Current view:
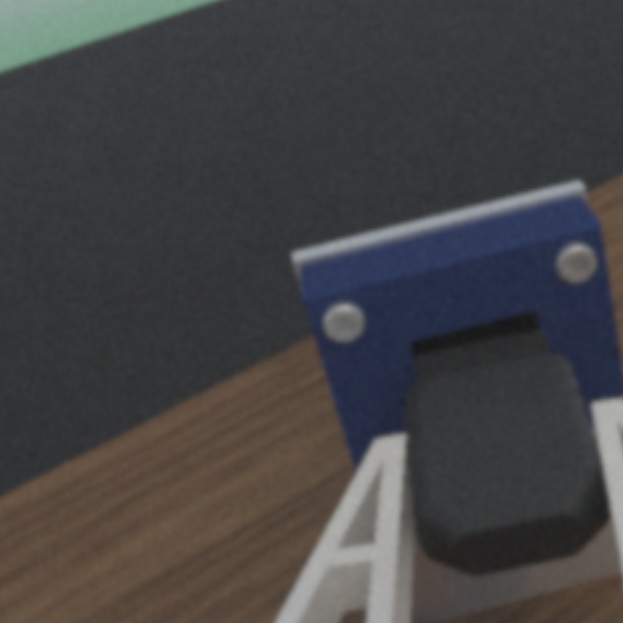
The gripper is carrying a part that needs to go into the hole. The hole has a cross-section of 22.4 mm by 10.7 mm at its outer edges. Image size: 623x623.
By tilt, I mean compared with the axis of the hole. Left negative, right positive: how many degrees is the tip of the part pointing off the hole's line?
4.8°
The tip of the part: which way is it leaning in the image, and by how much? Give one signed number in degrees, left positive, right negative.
-4.8°
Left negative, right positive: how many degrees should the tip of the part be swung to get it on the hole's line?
-4.8°
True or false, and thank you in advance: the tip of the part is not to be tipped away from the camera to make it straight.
False
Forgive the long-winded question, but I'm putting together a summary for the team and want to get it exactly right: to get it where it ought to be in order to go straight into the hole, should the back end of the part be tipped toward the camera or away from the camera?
Toward
